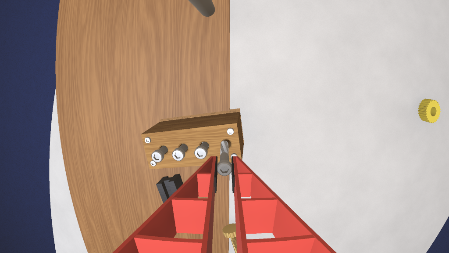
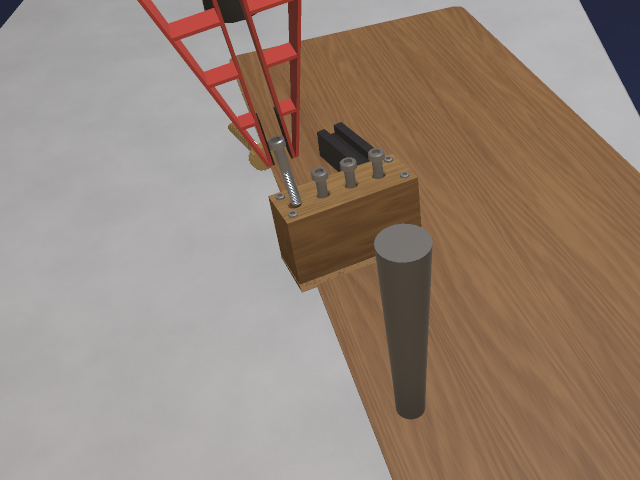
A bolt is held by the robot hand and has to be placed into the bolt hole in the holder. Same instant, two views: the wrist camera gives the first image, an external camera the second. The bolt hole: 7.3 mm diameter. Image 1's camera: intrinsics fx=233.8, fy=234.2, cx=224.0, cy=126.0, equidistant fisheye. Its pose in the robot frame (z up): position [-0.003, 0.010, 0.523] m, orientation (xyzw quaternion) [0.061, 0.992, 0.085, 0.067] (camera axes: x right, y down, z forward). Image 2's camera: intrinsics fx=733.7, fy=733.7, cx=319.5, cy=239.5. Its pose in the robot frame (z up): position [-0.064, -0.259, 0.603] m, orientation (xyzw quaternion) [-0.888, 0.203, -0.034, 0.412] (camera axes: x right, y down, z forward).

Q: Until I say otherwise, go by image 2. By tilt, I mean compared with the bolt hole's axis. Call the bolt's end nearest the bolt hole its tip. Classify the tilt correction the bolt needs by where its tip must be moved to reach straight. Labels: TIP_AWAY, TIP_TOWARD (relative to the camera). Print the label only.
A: TIP_AWAY
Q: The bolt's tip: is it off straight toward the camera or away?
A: Toward, by 2.4°.
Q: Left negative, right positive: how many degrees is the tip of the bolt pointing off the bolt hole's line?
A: 6.7°
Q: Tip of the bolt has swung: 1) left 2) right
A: 2
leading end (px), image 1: (224, 144)
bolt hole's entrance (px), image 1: (226, 144)
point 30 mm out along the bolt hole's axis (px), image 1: (221, 159)
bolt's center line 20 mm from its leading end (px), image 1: (224, 155)
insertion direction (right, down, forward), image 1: [0.11, -0.26, 0.96]
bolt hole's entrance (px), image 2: (294, 203)
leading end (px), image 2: (296, 202)
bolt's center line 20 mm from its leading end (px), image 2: (286, 172)
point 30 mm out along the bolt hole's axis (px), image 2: (285, 157)
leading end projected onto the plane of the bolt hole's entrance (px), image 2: (296, 203)
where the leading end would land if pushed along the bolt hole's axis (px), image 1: (224, 143)
